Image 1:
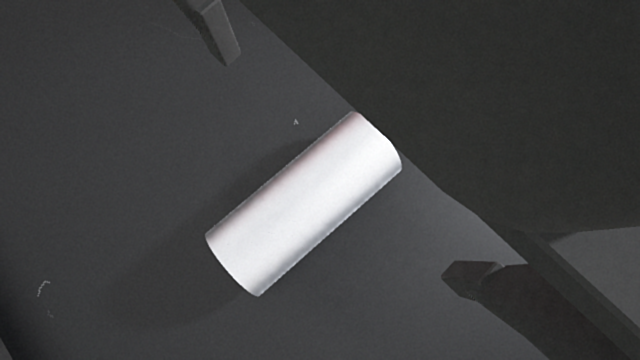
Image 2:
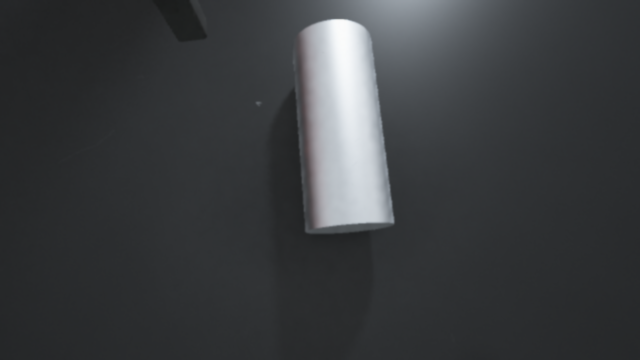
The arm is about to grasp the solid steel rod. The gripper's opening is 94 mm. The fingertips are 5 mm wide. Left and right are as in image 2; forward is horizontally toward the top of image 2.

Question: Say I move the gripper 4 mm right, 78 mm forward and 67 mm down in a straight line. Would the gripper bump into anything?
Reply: No
